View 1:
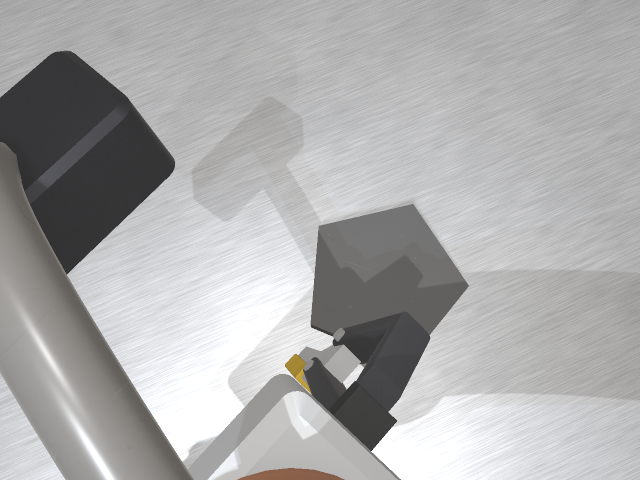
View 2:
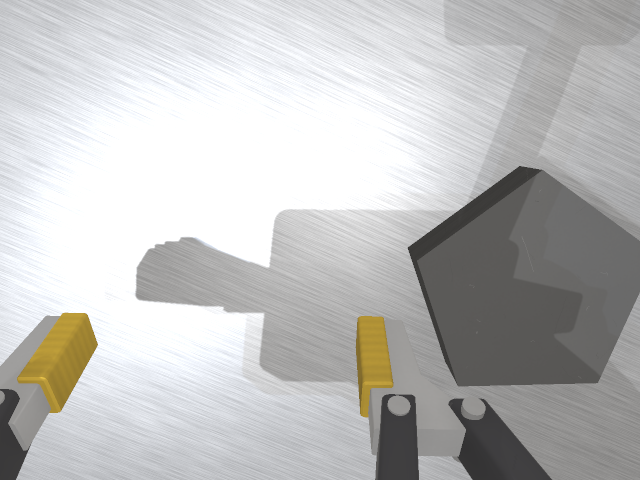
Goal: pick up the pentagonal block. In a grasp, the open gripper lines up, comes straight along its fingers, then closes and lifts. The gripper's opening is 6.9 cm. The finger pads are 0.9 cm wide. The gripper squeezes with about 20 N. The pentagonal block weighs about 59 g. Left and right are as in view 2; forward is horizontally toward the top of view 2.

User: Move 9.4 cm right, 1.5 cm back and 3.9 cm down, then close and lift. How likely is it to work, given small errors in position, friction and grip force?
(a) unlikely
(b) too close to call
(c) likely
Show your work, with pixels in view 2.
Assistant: Open fingertips: (419, 326) and (619, 328)
Their height above the table: 0.8 cm
Way in: clear.
The fingers overlap it by 1.2 cm from their tips.
Width at the pads: 5.9 cm
Once gripped, the pads press on it about 20° from head-on.
Weight: about 59 g
Center of mass: (522, 285)
The pads can hold that.
Answer: c
